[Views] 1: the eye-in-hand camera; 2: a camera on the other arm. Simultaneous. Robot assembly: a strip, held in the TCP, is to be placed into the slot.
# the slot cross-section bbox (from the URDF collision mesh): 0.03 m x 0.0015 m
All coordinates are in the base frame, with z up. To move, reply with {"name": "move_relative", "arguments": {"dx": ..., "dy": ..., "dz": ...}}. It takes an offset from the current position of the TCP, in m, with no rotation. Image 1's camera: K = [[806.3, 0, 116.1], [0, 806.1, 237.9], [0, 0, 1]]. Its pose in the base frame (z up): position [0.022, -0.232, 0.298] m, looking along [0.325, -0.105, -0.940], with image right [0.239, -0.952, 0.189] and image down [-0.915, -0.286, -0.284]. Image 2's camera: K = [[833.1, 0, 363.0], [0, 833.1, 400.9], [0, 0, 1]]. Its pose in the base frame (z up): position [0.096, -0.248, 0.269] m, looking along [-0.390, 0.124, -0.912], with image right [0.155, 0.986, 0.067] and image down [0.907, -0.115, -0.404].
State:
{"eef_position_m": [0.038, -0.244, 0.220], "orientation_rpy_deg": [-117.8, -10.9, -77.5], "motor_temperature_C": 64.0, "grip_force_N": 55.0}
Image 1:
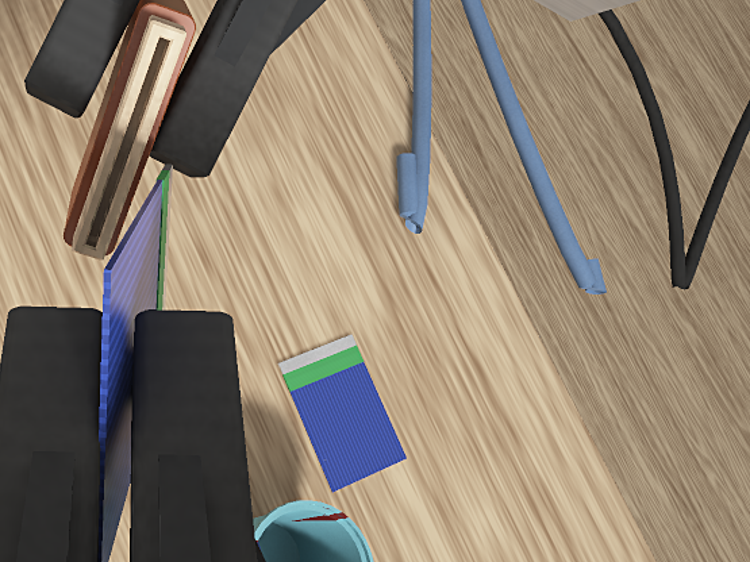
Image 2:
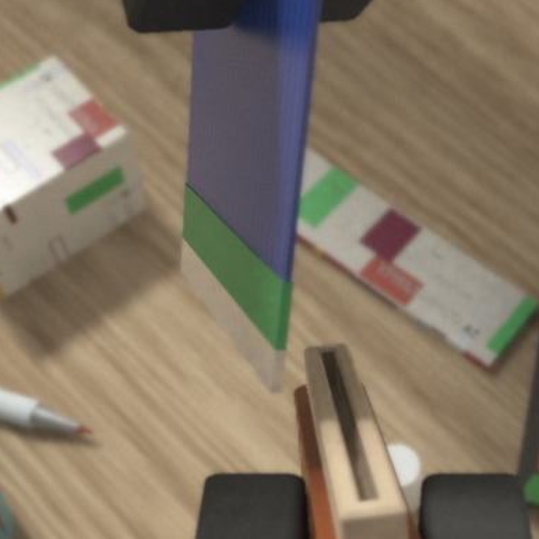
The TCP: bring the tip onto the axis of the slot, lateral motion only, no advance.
{"name": "move_relative", "arguments": {"dx": 0.010, "dy": 0.010, "dz": 0.009}}
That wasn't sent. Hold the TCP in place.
{"name": "move_relative", "arguments": {"dx": 0.000, "dy": 0.000, "dz": 0.000}}
